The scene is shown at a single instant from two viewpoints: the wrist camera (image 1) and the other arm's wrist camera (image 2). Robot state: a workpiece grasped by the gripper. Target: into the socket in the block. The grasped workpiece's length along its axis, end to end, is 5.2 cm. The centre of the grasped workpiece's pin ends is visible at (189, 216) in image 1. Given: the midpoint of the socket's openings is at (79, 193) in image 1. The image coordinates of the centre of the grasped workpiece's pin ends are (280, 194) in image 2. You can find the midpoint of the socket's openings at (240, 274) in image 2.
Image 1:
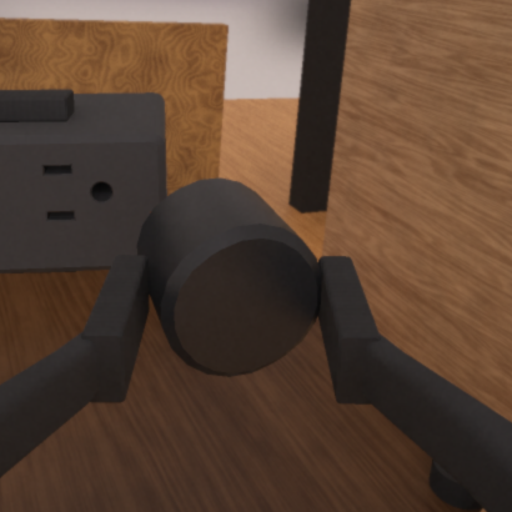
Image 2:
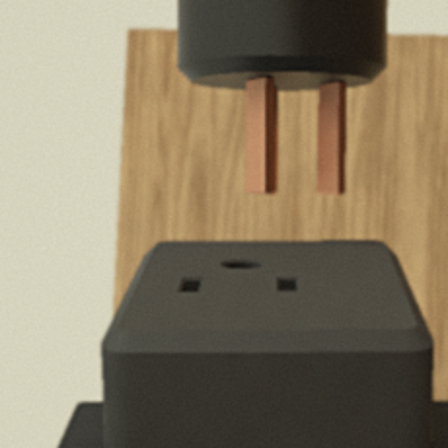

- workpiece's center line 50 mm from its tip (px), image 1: (244, 302)
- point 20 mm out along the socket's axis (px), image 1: (69, 219)
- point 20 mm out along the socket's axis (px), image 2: (238, 126)
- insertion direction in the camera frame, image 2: [0.01, 0.97, 0.23]
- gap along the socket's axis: 5.7 mm
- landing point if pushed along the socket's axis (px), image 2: (280, 229)
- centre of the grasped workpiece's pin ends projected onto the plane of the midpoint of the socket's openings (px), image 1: (189, 209)
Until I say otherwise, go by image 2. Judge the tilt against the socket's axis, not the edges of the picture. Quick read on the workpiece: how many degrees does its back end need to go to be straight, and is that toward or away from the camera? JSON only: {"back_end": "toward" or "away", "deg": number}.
{"back_end": "toward", "deg": 11}
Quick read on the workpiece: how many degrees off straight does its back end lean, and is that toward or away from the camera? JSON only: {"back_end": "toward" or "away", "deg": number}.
{"back_end": "away", "deg": 11}
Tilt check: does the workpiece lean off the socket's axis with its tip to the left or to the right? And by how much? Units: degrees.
left, 1°
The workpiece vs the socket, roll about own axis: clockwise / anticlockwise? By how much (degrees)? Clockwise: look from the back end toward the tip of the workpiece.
anticlockwise, 28°
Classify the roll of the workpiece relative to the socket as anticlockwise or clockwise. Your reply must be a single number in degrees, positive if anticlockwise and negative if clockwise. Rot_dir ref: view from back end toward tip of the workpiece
28
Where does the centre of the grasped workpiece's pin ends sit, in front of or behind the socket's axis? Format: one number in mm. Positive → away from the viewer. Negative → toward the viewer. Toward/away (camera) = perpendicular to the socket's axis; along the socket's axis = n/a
28.7
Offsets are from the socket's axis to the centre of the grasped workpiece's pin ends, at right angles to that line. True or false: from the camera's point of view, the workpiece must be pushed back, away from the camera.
False
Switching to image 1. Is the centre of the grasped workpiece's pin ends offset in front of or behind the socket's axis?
behind
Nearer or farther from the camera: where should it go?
nearer
